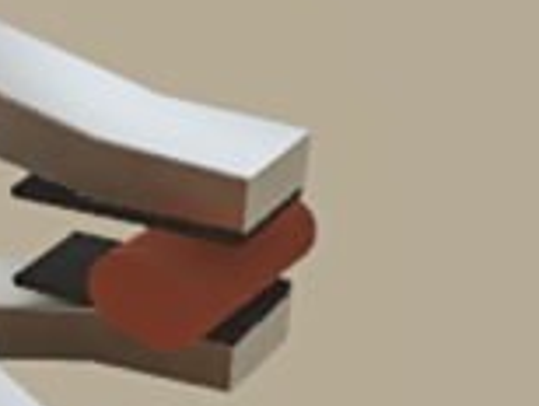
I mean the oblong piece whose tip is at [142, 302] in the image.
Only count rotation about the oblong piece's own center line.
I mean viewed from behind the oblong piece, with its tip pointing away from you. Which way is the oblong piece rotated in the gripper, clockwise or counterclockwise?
counterclockwise
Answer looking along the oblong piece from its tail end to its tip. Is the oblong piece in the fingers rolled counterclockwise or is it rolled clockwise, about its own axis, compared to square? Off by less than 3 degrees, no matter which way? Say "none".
counterclockwise
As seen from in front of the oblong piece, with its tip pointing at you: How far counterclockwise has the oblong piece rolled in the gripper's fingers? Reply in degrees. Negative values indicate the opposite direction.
-18
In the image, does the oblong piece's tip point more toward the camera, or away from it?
toward
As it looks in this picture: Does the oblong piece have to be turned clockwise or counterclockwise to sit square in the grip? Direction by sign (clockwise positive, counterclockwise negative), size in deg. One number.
-18
